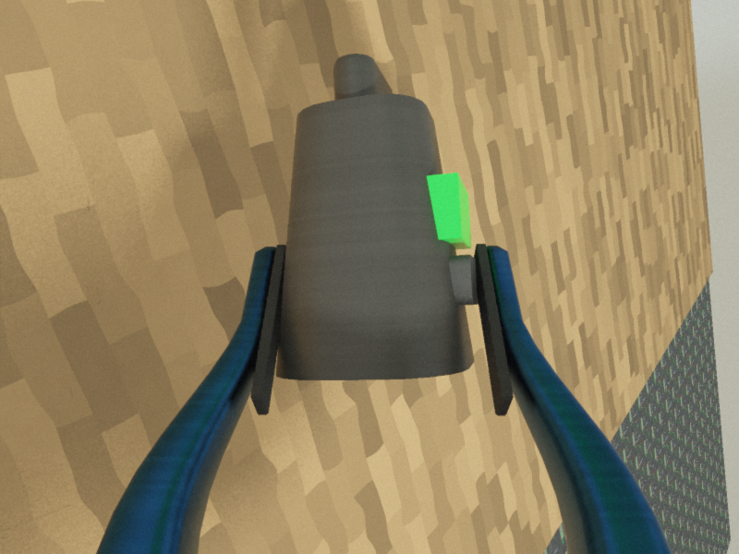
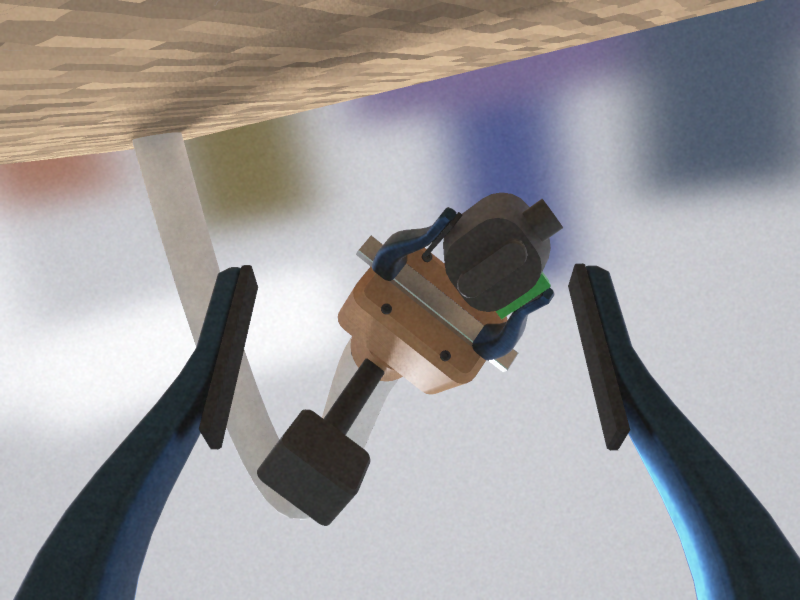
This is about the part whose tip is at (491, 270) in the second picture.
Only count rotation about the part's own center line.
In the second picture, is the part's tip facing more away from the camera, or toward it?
toward
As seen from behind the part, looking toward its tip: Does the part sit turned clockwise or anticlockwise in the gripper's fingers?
anticlockwise
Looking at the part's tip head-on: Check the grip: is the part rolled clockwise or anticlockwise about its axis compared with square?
clockwise
